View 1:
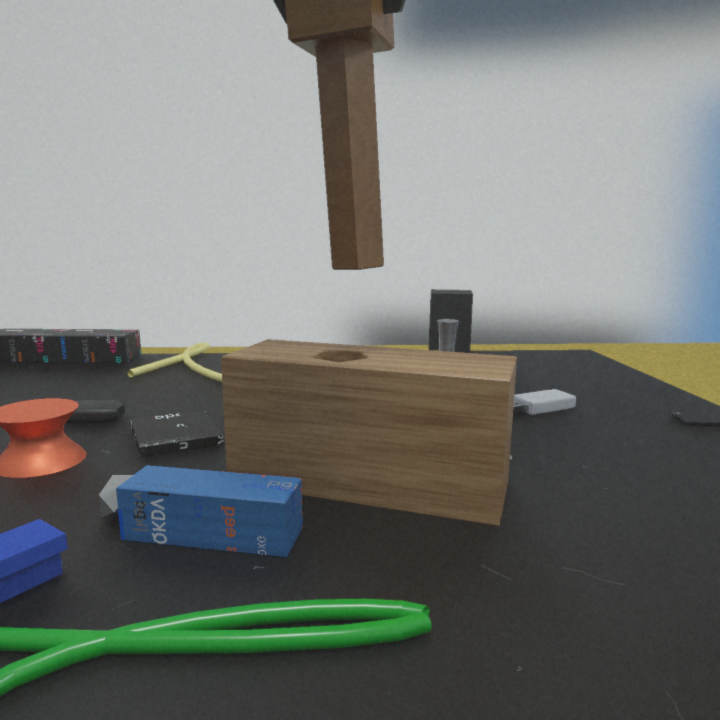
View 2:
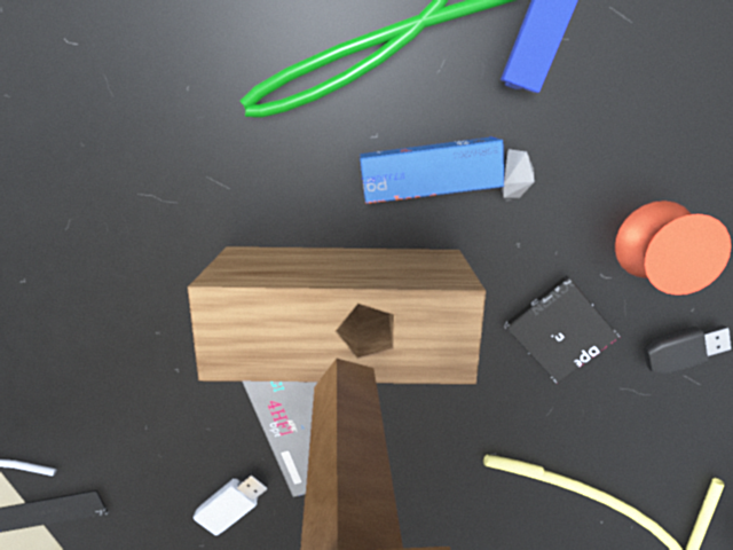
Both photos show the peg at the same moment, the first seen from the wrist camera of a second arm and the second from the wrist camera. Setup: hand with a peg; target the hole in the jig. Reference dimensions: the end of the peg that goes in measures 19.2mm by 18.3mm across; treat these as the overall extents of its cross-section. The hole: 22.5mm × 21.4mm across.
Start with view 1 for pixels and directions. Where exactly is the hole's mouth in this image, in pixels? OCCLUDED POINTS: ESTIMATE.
(340, 355)

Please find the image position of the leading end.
(358, 267)

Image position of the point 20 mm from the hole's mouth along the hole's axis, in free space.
(340, 303)

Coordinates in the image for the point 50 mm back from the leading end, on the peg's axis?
(348, 123)

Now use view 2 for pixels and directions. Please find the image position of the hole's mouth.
(367, 331)

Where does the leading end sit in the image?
(347, 384)

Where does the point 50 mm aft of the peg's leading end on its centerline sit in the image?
(352, 505)

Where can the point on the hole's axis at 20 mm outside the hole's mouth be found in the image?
(367, 358)

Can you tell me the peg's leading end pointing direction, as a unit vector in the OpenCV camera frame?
[-0.06, -0.29, 0.95]

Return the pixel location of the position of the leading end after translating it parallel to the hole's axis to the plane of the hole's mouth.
(350, 335)

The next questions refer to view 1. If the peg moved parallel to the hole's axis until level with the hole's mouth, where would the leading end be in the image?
(357, 355)

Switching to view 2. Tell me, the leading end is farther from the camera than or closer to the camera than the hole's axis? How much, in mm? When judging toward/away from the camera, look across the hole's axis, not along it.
Farther, 2 mm

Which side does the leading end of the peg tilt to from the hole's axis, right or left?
Left

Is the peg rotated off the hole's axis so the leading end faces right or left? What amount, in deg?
Left, 3°

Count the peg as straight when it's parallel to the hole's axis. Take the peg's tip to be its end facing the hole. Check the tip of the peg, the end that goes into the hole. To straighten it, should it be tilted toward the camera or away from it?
Toward the camera

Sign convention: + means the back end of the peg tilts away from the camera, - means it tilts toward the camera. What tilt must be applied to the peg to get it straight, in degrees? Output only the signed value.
+3

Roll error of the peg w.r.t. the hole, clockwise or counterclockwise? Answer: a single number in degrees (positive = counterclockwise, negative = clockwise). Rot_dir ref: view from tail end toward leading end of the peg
1
